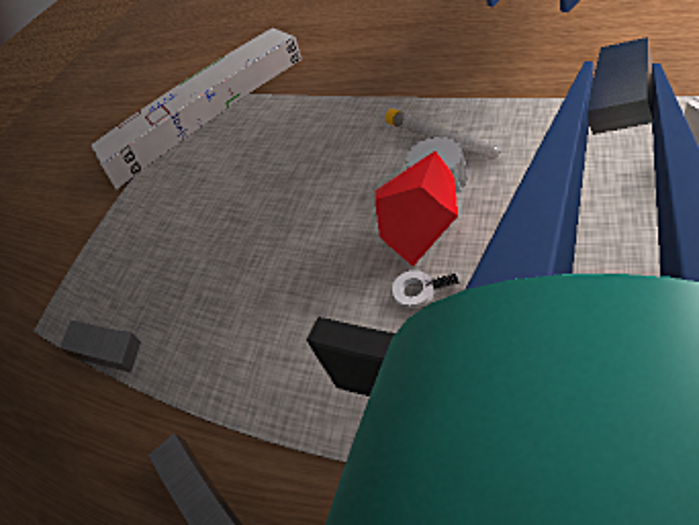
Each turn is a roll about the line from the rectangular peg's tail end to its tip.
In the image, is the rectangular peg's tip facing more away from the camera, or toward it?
Away

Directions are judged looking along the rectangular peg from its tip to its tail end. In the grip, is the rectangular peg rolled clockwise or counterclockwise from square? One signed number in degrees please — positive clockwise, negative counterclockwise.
+15.8
